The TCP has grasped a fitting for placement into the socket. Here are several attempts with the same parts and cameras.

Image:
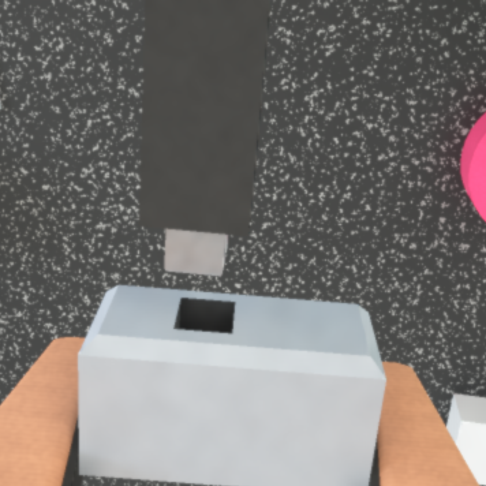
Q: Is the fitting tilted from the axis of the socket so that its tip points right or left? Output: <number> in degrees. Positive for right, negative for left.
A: 0

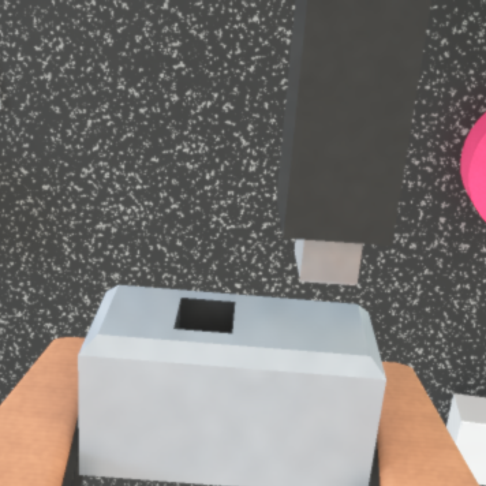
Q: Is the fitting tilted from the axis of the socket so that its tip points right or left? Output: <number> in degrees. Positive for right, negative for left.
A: 0

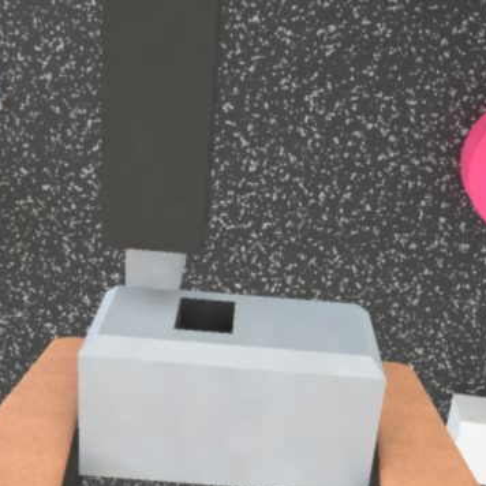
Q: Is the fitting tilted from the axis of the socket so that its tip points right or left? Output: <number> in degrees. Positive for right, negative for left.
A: 0

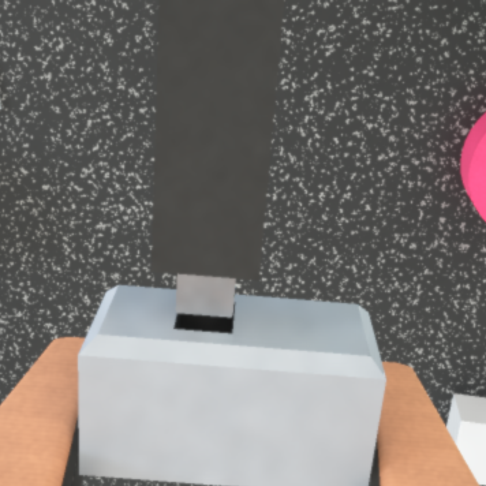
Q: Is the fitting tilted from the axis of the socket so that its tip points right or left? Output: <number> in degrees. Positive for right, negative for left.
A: 0

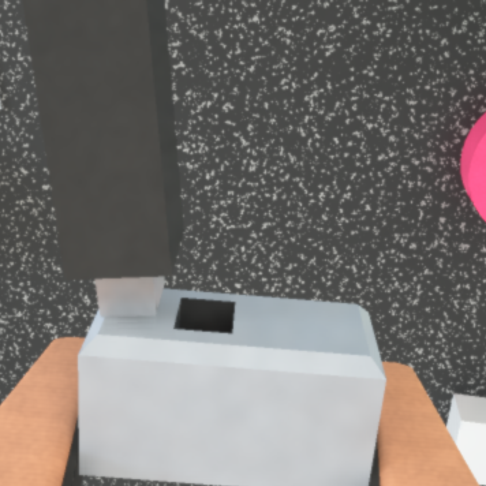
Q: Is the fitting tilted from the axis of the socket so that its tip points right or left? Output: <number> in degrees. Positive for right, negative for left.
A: 7

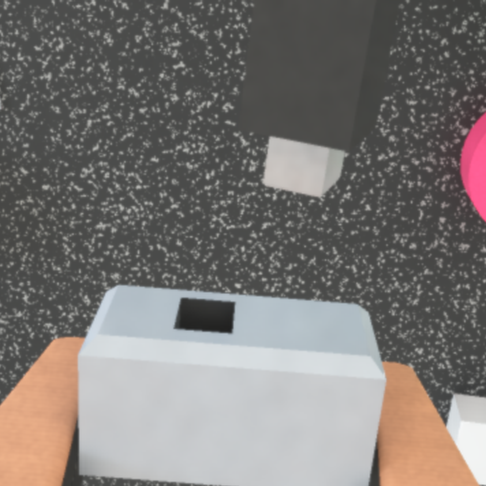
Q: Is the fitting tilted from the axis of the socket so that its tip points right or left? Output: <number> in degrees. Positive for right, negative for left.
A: -3

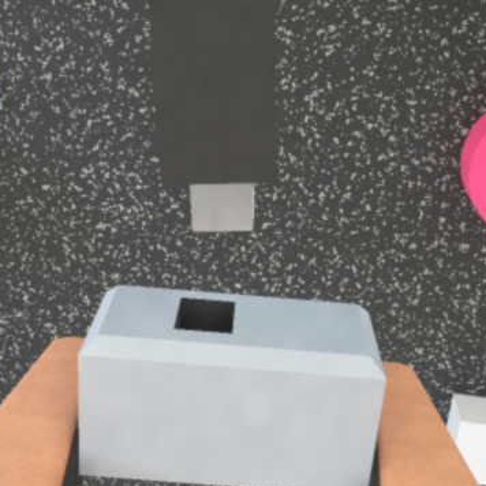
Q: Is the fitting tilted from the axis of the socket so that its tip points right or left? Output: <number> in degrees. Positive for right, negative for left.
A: 6

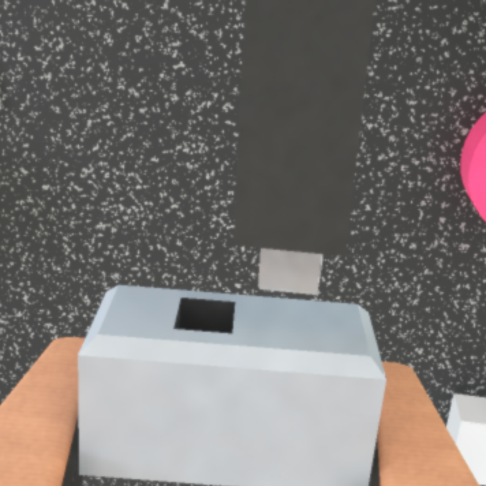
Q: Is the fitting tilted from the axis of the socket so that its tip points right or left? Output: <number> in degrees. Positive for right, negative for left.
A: 1
